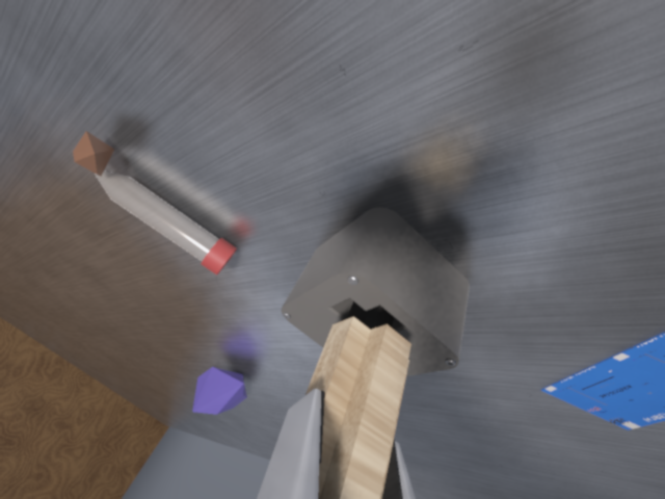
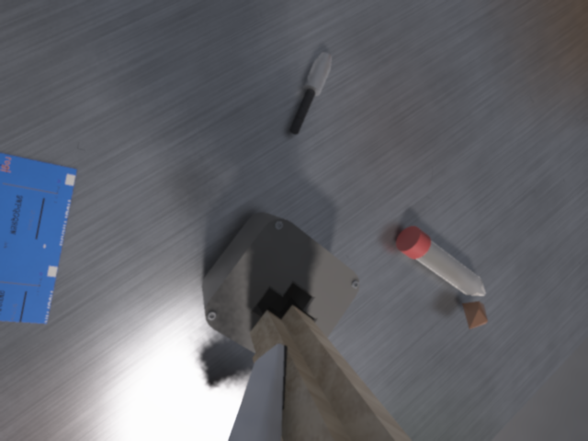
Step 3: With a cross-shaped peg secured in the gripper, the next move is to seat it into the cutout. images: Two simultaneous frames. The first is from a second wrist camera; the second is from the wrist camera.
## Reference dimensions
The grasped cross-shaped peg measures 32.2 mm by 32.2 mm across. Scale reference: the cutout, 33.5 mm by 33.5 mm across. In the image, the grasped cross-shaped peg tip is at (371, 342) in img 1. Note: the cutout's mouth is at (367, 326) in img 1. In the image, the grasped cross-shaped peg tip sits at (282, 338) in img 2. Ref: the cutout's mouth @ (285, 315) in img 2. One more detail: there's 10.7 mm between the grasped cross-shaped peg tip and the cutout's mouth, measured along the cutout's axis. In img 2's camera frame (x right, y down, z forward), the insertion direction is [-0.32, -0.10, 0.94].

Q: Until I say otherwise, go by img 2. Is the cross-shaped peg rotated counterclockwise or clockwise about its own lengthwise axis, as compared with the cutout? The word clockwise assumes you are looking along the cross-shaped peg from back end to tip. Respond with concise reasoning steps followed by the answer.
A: Across its tip, its midline runs from (262, 364) to (302, 312)
Matched to the cutout, that would run from (263, 364) to (301, 311)
So it's rolled about 2° clockwise
Final answer: clockwise
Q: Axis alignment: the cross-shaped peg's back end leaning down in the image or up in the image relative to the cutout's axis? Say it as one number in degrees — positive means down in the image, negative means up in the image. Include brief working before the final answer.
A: Tip at (282, 338)
50 mm back along its center line: (318, 406)
If it were straight, that would be at (323, 405)
The difference has a component of 1.0 px up in the image
At about 2.66 px/mm, that's 1.0 / 2.66 = 0.4 mm
Its back end leans asin(0.4 / 50) = 0° that way
Final answer: 0
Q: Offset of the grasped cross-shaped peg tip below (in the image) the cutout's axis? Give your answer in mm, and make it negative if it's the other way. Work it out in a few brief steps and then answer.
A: Tip at (282, 338), cutout at (285, 315)
Gap along the axis ≈ 10.7 mm
Pushed straight in, it lands at (277, 328)
Its miss has a component of 11.8 px down in the image
Scale that way ≈ 1.77 px/mm
Offset = 11.8 / 1.77 = 6.7 mm
Final answer: 6.7
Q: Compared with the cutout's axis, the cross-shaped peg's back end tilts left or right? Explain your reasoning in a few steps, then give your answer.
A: Tip at (282, 338)
50 mm back along its center line: (318, 406)
If it were straight, that would be at (323, 405)
The difference has a component of 5.6 px left
At about 2.72 px/mm, that's 5.6 / 2.72 = 2.1 mm
Its back end leans asin(2.1 / 50) = 2° that way, so its tip points right
Final answer: left
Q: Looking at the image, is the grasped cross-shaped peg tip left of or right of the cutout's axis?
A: left
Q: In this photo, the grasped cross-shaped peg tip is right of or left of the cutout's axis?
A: left
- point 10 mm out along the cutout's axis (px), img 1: (360, 345)
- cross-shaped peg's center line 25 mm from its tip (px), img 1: (353, 401)
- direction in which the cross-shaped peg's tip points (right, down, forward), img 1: [0.33, -0.69, 0.65]
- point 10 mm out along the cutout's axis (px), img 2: (291, 323)
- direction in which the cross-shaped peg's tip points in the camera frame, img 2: [-0.28, -0.10, 0.95]
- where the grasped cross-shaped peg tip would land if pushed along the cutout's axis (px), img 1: (378, 321)
